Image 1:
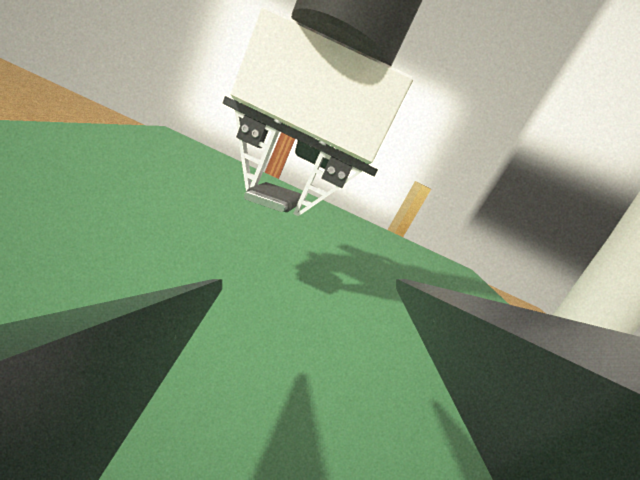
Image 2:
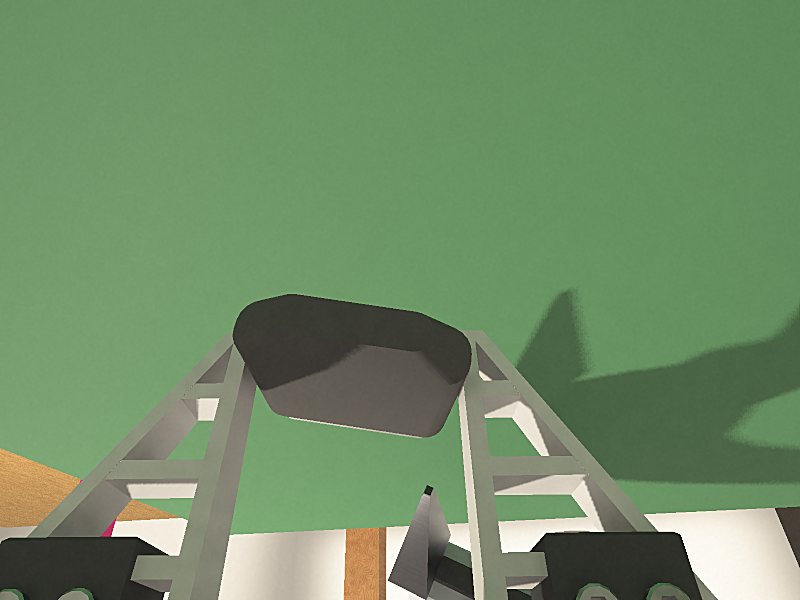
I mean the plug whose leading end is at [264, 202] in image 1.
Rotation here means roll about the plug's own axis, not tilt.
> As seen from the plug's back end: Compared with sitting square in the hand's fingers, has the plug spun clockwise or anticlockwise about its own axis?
clockwise
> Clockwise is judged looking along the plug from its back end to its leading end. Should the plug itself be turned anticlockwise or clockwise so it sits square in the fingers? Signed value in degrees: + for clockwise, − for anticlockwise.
-8
